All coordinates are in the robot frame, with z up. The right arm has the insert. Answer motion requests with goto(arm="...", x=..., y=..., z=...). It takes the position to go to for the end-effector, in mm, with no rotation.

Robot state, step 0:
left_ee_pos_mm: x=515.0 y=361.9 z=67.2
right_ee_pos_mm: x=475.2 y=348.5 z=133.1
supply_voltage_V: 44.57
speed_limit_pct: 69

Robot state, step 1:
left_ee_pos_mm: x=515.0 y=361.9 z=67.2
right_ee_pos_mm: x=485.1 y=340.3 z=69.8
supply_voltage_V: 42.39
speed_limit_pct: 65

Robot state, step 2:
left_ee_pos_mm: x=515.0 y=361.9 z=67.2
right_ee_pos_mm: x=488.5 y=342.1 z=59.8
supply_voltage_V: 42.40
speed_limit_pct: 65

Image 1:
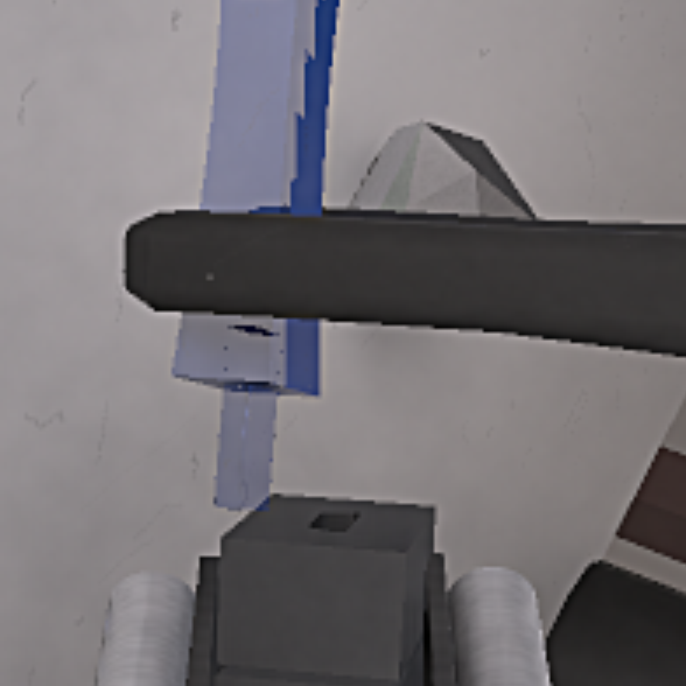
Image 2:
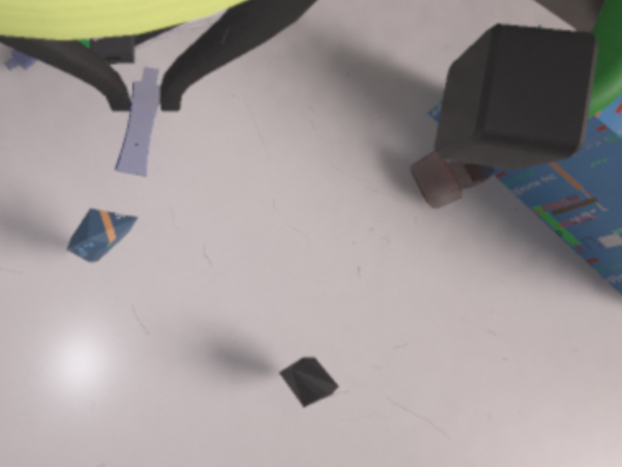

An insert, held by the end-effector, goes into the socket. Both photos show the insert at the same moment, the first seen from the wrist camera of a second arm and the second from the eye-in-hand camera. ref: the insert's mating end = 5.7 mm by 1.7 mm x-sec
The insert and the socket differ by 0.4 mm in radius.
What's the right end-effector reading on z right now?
59.8 mm
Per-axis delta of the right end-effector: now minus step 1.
x=3.4 y=1.8 z=-10.0
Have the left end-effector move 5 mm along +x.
goto(arm="left", x=520.0, y=361.9, z=67.2)
